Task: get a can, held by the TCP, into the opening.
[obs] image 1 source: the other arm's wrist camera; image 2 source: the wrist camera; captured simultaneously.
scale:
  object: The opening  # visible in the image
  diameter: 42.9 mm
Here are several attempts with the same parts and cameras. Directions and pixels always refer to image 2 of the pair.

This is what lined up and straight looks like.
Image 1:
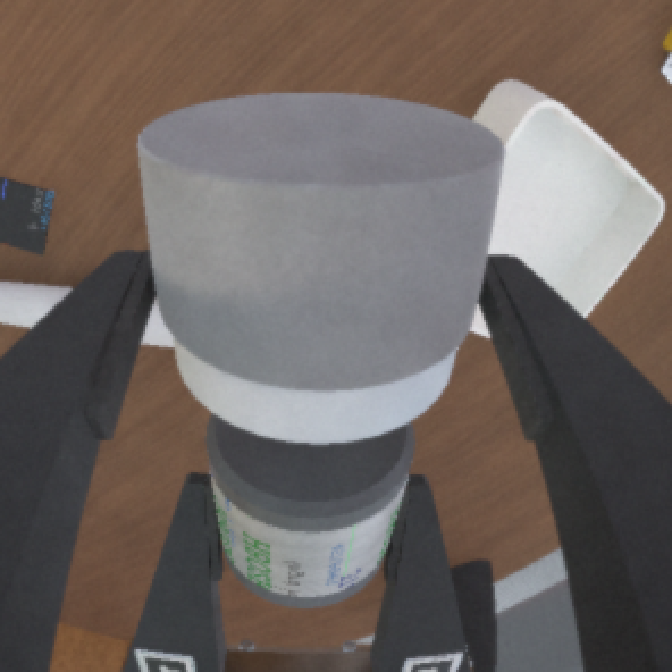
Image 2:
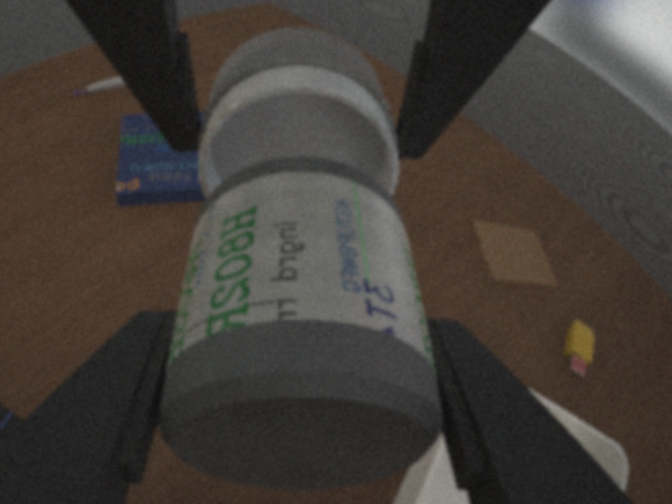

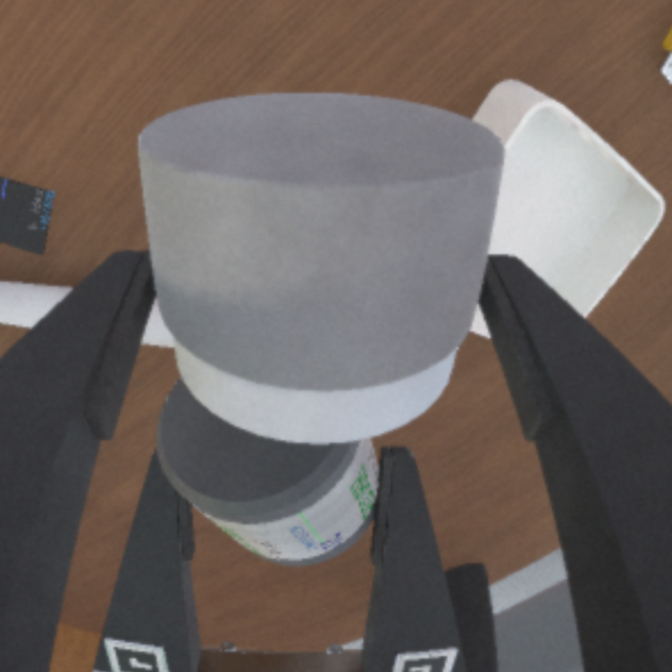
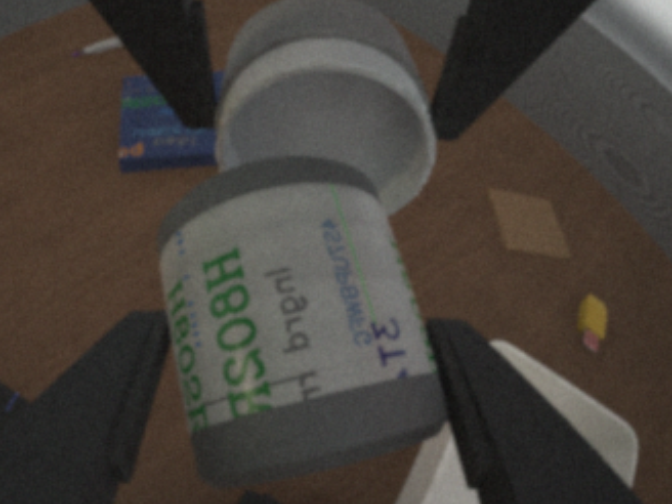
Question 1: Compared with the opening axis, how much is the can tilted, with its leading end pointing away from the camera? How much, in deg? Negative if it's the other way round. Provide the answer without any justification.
-15

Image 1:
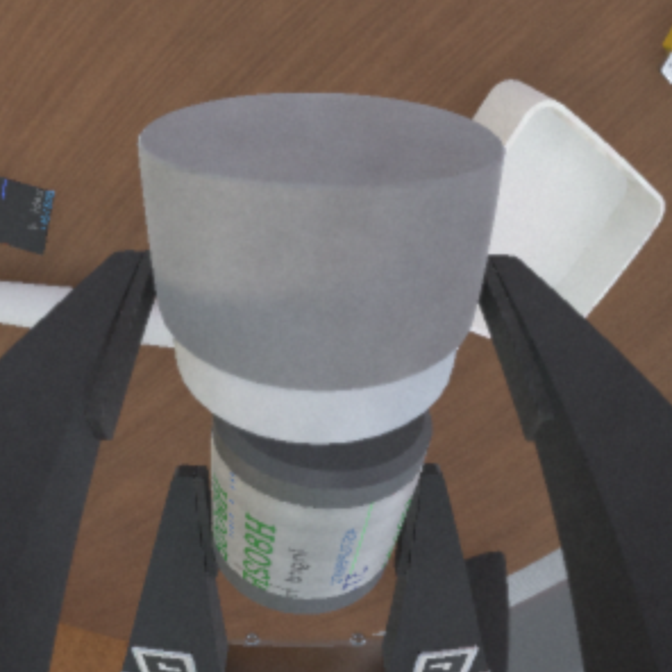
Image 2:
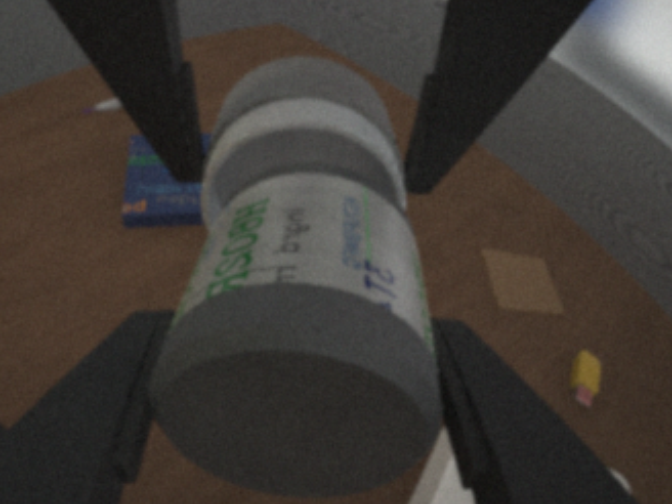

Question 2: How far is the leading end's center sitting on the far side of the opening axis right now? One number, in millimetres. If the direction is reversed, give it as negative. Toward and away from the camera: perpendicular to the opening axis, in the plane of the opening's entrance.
-0.7

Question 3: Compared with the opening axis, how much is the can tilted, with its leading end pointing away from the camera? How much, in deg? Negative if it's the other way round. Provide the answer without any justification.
7

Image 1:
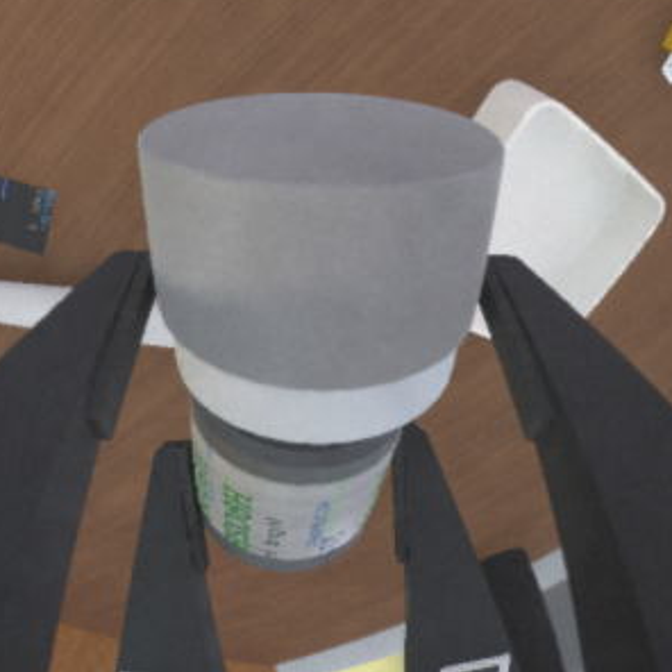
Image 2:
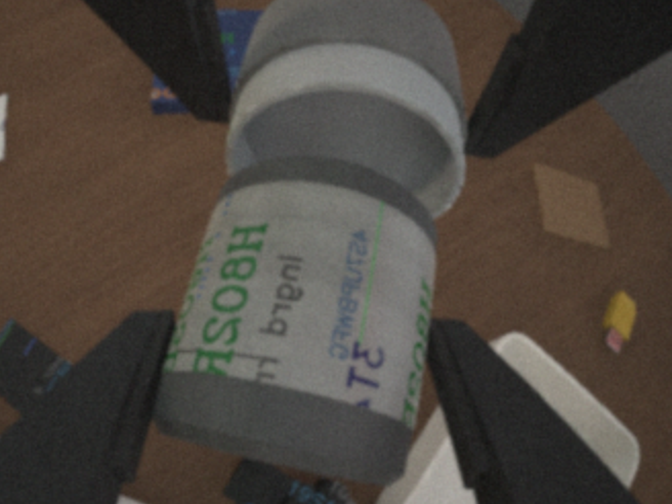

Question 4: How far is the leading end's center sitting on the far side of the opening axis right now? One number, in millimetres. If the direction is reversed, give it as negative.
2.4

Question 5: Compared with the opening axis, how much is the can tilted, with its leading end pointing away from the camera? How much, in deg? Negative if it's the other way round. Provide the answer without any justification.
-3

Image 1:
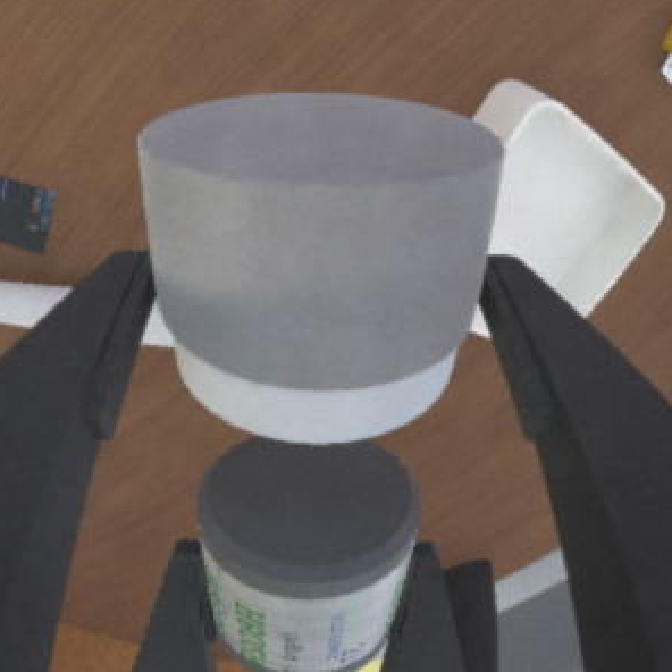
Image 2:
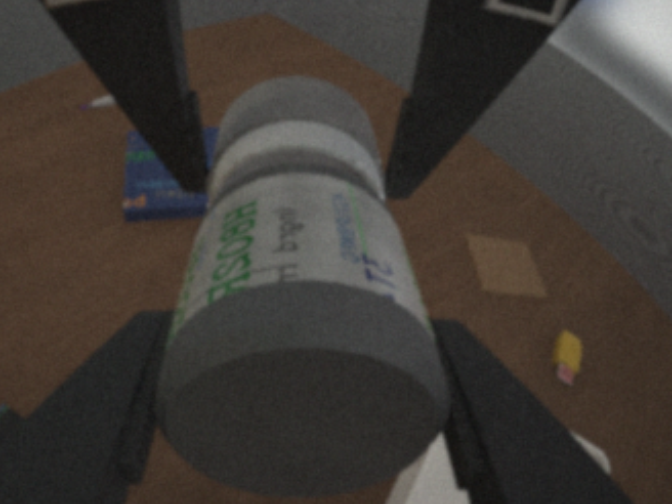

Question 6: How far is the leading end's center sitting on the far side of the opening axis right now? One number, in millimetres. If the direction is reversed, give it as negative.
-12.5

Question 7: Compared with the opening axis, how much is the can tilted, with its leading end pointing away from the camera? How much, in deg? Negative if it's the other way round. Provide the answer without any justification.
10

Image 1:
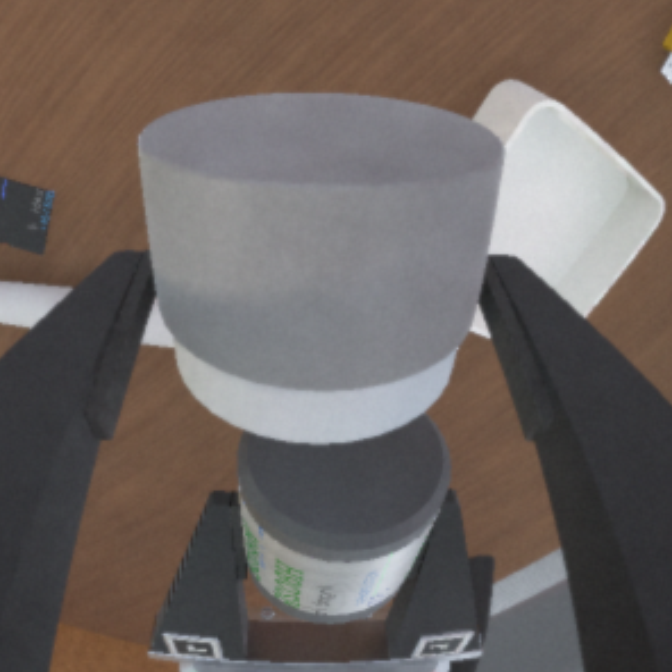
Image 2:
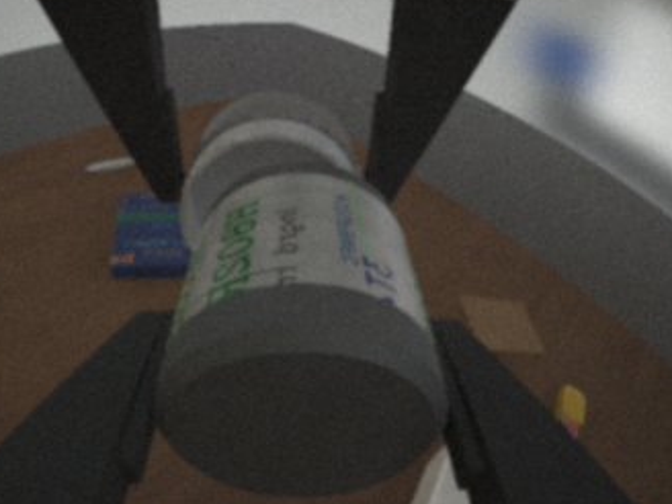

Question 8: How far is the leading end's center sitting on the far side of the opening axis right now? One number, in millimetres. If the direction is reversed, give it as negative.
-5.5

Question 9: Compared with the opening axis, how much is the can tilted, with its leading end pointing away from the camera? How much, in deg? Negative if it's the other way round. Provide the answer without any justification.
-3
